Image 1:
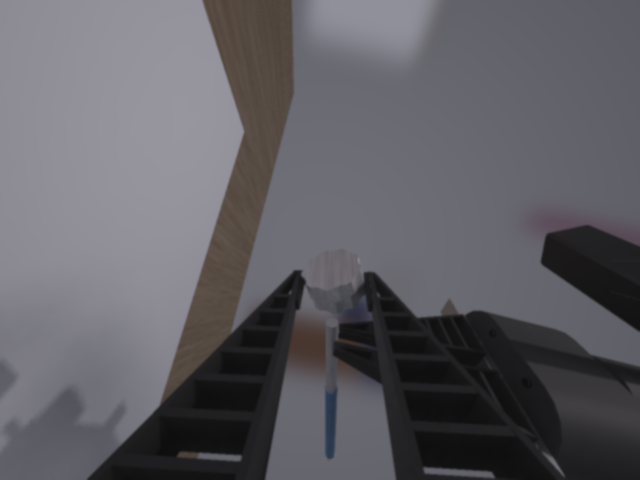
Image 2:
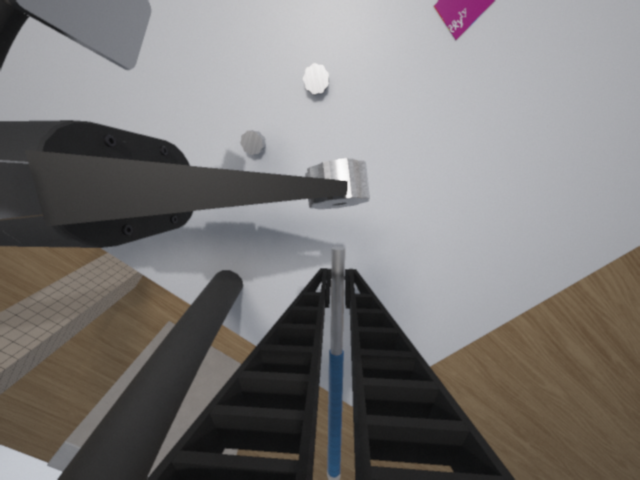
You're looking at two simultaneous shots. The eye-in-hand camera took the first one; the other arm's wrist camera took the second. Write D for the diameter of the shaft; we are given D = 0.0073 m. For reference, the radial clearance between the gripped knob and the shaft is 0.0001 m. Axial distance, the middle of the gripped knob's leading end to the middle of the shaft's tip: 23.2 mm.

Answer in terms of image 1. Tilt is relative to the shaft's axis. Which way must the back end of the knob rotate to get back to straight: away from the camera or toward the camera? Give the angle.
Away from the camera, 8°
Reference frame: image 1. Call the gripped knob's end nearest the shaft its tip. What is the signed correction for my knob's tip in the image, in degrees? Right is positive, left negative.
-13°
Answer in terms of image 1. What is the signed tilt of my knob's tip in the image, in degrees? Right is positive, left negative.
13°
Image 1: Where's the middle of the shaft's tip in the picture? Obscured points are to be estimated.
(332, 322)
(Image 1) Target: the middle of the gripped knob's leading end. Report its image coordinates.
(337, 291)
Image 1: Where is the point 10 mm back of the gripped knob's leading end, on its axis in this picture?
(333, 278)
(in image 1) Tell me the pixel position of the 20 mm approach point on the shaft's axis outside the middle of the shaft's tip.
(332, 295)
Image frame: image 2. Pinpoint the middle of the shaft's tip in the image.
(338, 248)
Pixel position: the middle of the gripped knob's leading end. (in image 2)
(339, 204)
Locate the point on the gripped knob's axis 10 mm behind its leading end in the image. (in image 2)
(337, 184)
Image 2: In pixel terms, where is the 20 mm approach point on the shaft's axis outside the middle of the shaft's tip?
(339, 210)
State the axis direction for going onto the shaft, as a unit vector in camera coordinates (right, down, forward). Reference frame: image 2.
[0.00, 0.97, 0.24]
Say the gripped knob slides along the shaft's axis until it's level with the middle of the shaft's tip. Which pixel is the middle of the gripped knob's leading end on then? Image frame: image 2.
(338, 249)
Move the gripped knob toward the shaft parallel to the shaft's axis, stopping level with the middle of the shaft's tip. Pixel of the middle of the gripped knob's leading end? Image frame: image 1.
(337, 322)
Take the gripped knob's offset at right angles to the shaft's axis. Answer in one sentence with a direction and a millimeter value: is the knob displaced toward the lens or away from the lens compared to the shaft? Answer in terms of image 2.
It is displaced 2.7 mm toward the lens.
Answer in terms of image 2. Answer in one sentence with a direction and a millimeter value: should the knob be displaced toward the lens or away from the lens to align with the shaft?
It should be displaced 2.7 mm away from the lens.
